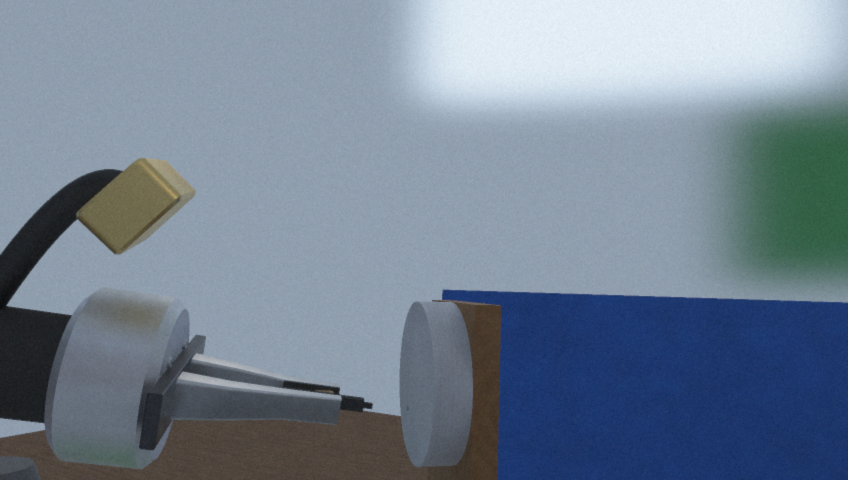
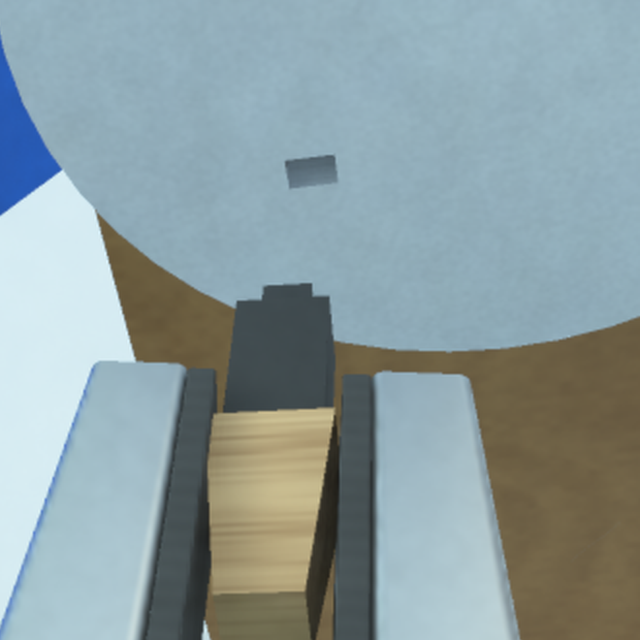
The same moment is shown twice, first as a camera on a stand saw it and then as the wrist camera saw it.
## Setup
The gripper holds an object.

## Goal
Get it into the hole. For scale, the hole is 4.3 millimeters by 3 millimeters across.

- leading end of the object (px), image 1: (372, 406)
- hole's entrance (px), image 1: (407, 408)
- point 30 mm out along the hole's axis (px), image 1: (347, 409)
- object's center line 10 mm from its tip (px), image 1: (352, 403)
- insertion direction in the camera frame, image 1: [0.98, 0.04, 0.22]
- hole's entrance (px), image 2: (311, 171)
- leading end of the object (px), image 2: (289, 297)
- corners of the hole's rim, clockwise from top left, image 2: (284, 160), (334, 154), (338, 182), (289, 188)
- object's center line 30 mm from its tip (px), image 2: (268, 558)
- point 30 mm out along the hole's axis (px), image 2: (321, 418)
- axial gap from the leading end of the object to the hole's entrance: 17.5 mm
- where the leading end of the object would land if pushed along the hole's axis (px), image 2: (286, 163)
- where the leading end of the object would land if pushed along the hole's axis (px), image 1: (406, 405)
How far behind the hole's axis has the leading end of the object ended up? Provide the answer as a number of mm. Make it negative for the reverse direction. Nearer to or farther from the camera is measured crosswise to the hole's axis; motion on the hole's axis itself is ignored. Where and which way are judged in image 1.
+1.8
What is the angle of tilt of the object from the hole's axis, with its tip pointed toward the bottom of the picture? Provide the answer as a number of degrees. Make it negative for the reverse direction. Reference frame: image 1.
+8
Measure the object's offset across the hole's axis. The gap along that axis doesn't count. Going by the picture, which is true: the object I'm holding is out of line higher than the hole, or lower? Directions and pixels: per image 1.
higher
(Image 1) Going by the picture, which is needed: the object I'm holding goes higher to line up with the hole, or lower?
lower
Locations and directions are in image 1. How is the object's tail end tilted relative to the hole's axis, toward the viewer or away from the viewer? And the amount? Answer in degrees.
away, 1 deg
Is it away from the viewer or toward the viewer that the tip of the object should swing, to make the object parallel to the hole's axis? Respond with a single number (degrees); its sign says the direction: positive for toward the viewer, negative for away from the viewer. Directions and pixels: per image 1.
-1
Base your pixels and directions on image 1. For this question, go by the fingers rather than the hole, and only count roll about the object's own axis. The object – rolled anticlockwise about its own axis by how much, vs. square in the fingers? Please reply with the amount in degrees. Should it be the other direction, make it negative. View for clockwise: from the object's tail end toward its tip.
+6
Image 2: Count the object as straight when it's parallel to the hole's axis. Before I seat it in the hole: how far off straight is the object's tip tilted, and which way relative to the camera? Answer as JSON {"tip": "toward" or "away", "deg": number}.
{"tip": "away", "deg": 7}
